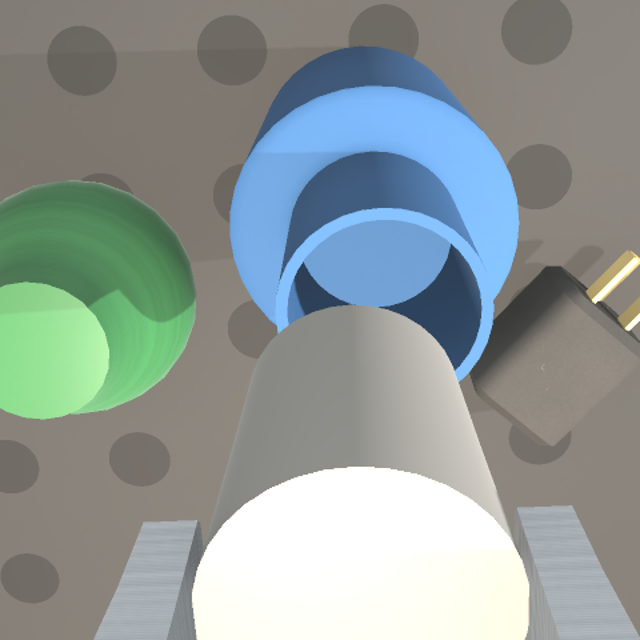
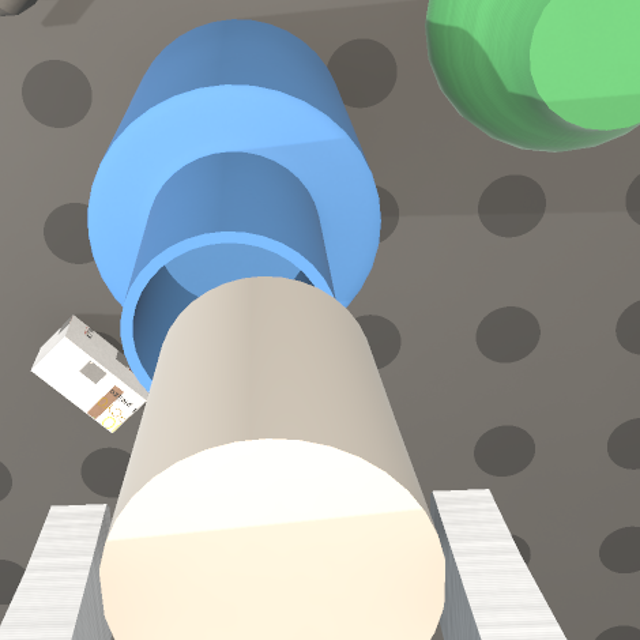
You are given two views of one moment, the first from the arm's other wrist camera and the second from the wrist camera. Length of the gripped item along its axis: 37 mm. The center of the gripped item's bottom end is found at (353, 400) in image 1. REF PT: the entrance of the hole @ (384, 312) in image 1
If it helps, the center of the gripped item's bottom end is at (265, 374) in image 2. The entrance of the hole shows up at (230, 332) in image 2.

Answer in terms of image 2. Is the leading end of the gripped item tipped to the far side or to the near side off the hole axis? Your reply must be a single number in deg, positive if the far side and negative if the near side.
+2
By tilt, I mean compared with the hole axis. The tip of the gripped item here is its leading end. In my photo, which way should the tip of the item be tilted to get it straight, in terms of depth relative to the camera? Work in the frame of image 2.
Toward the camera
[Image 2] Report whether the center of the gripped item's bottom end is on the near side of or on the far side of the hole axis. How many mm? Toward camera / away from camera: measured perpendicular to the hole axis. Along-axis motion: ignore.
Near side, 4.6 mm
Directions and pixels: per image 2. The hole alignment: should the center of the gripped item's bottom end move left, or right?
Left
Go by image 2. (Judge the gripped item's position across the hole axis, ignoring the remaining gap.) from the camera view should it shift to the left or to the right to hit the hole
to the left
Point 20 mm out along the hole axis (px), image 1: (392, 373)
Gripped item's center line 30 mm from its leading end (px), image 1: (359, 559)
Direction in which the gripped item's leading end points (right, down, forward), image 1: [0.01, -0.29, 0.96]
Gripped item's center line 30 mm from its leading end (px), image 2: (270, 534)
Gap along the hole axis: 19.0 mm
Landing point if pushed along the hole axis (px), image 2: (263, 305)
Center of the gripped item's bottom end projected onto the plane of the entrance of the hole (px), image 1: (351, 339)
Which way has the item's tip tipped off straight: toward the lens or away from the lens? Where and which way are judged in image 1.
Toward the lens, by 2°.
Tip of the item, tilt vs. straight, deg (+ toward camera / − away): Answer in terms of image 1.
2°
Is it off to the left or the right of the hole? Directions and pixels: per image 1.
left
